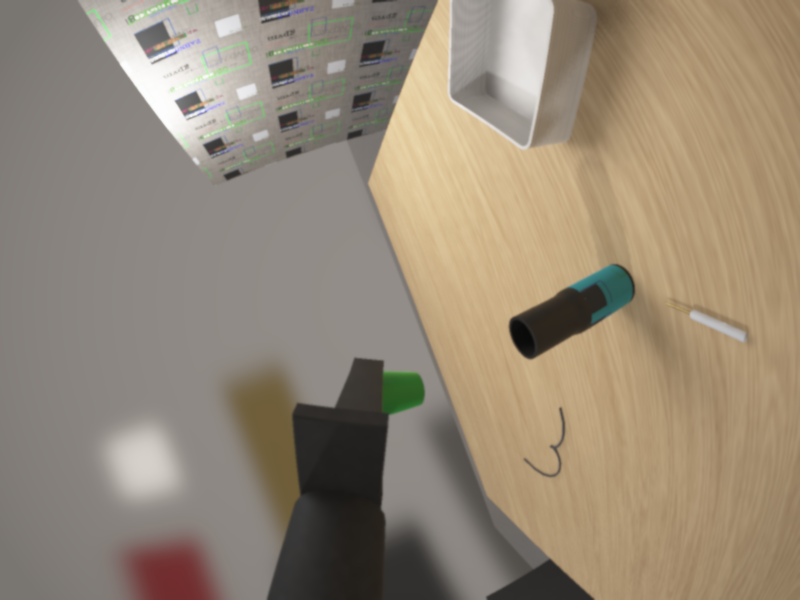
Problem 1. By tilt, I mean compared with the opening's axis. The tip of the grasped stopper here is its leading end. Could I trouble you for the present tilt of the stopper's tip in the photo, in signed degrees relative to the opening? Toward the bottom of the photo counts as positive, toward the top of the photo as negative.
+14°

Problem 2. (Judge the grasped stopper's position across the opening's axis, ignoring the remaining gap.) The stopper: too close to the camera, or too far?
Too far

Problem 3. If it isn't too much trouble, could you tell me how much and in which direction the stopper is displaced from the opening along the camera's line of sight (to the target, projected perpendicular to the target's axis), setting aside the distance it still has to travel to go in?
3.8 mm away from the camera

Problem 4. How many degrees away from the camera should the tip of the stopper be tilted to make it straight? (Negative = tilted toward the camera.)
-17°

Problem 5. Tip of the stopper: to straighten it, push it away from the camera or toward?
Toward
